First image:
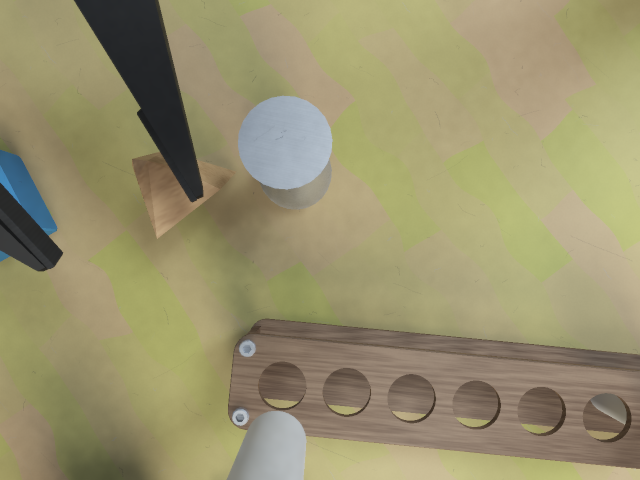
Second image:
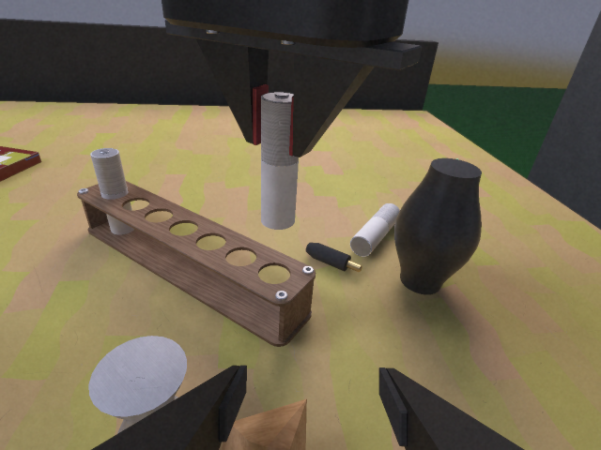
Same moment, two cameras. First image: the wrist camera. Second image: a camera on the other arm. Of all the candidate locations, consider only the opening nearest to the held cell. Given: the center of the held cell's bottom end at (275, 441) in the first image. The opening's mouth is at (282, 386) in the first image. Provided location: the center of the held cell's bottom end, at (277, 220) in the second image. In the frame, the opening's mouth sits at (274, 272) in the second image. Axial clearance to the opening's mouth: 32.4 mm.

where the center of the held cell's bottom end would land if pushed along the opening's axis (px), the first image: (286, 398)
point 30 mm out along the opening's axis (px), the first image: (271, 420)
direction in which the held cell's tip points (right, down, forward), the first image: [0.01, 0.04, 1.00]
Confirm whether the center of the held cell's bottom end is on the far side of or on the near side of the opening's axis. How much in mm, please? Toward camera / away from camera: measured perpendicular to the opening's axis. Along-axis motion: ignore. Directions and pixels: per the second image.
far side, 5.0 mm
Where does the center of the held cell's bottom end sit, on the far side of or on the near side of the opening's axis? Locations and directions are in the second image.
far side
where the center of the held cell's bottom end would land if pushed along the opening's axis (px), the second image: (276, 267)
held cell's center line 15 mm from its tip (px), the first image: (268, 470)
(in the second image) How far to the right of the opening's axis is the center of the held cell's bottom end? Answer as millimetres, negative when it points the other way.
+1.1
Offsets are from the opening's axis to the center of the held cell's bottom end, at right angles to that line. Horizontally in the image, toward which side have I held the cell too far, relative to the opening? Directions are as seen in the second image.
The right.
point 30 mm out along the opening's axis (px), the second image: (275, 229)
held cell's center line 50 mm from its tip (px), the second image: (280, 130)
